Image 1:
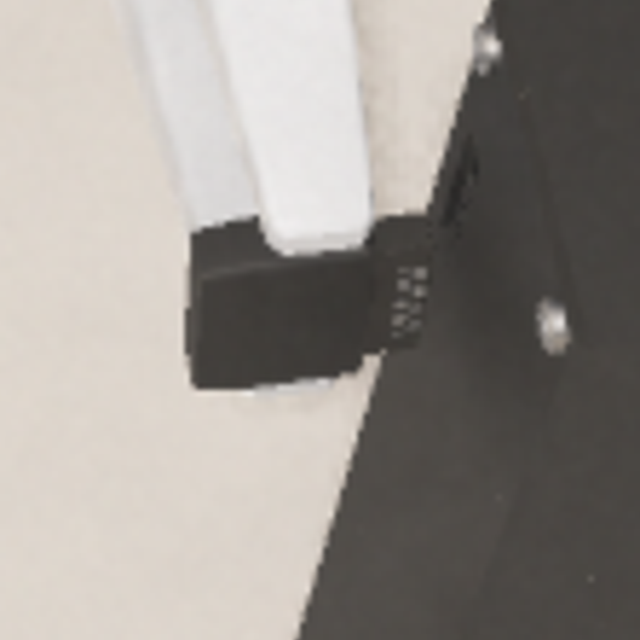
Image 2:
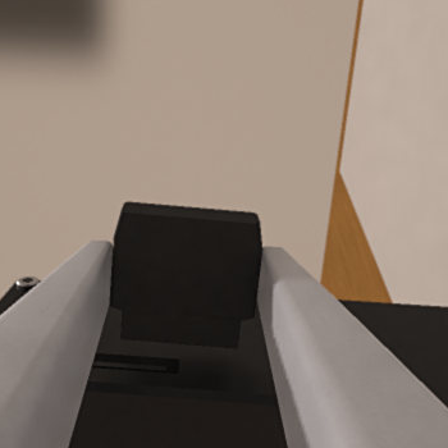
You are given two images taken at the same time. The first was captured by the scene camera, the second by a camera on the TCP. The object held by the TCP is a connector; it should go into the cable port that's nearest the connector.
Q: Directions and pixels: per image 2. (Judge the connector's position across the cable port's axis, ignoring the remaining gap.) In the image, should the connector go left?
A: Yes

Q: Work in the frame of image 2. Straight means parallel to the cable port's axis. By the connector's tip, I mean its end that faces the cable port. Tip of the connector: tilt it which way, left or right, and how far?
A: 3° to the right

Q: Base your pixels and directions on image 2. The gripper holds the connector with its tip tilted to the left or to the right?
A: The tip is tilted to the left.

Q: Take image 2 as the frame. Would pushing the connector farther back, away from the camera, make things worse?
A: Yes

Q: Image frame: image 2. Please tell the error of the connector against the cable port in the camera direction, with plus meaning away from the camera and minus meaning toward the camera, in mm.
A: +3 mm

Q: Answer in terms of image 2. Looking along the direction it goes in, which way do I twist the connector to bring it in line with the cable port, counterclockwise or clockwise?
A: Twist it 4° clockwise.
